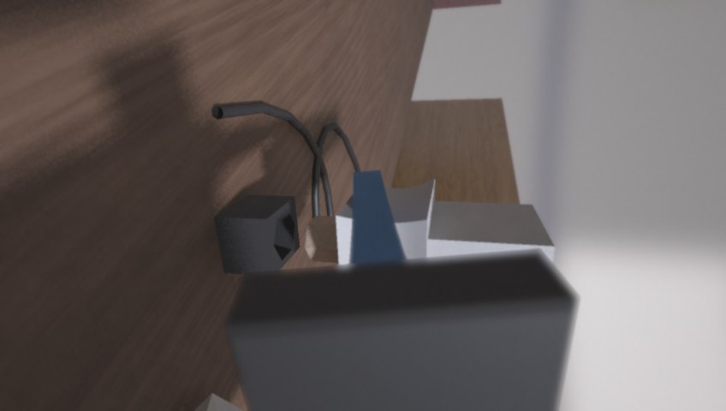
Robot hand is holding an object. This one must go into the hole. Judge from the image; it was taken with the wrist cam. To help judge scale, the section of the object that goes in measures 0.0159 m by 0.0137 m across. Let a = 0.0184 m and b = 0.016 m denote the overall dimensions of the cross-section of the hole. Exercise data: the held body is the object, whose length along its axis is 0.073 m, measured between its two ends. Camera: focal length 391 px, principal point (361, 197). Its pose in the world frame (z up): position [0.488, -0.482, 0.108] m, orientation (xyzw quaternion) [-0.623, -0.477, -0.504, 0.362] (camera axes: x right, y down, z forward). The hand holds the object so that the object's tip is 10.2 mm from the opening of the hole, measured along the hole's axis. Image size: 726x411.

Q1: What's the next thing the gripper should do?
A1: It's lined up and straight, so slide it straight in.
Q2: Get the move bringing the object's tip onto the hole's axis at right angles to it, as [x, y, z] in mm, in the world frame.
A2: [-0.8, -0.2, 0.0]
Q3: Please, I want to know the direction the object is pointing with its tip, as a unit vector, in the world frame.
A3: [-0.01, -0.01, -1.00]
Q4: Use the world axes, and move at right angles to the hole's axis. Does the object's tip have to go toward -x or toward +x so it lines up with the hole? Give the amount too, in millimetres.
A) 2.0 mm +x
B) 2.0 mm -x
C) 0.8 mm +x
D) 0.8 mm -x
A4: D
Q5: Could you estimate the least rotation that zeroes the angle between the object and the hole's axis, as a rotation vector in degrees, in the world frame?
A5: [0, 0, 0]
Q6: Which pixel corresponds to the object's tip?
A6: (312, 238)
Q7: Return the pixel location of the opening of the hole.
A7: (284, 234)
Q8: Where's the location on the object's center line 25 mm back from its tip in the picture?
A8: (383, 242)
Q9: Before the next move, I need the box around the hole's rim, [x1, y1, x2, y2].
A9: [273, 210, 294, 259]
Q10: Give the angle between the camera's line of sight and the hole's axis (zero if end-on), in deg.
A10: 66°
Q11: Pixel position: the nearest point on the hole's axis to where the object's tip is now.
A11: (312, 236)
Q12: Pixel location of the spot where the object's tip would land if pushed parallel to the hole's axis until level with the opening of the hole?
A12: (285, 236)
